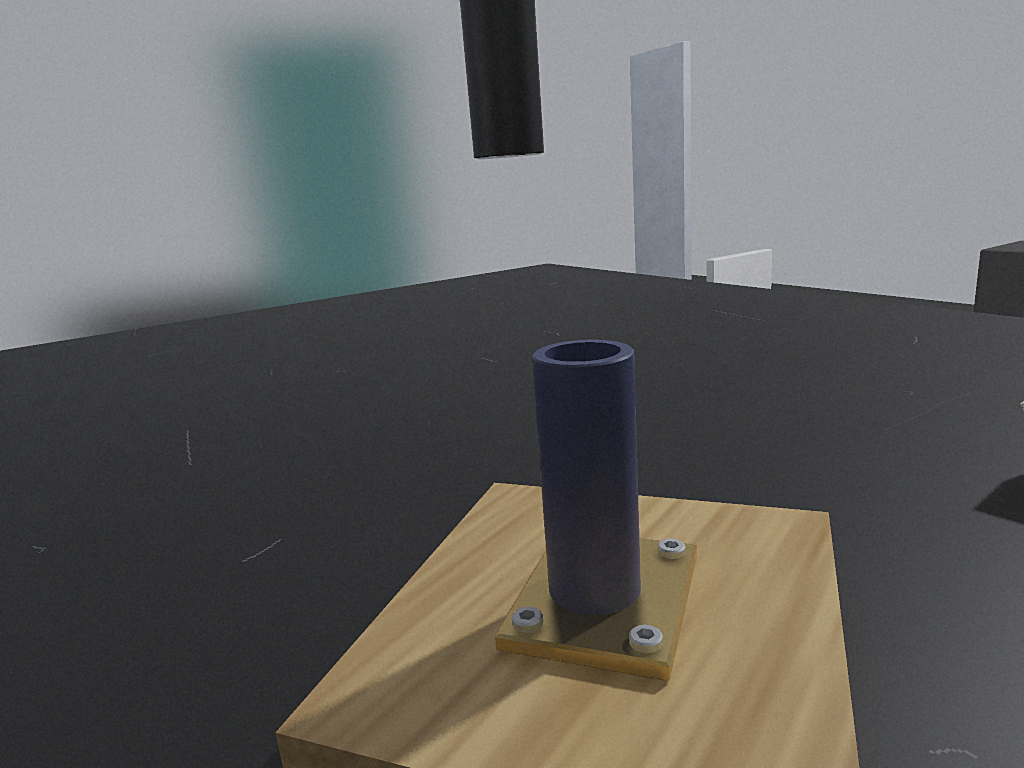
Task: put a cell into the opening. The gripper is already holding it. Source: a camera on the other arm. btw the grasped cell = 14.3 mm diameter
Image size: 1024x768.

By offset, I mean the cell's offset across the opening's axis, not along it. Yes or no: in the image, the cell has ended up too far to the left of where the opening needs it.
Yes
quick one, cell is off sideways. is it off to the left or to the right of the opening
to the left
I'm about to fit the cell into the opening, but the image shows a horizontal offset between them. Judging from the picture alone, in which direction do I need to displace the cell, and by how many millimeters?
Right, 12 mm.
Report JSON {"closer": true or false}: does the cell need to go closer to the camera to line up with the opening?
{"closer": true}
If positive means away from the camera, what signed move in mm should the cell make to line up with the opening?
-8 mm
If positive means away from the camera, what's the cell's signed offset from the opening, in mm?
+8 mm
